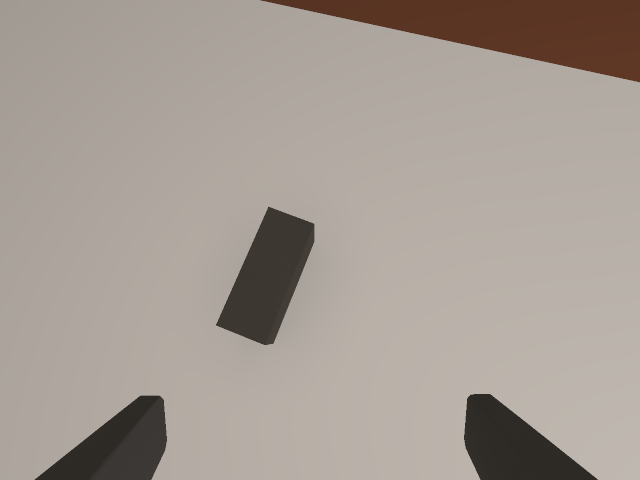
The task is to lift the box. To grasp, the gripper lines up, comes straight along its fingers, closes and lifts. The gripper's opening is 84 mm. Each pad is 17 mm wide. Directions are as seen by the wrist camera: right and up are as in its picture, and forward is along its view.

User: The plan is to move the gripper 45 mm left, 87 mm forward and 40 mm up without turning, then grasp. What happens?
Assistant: It's held firmly, and lifts cleanly.
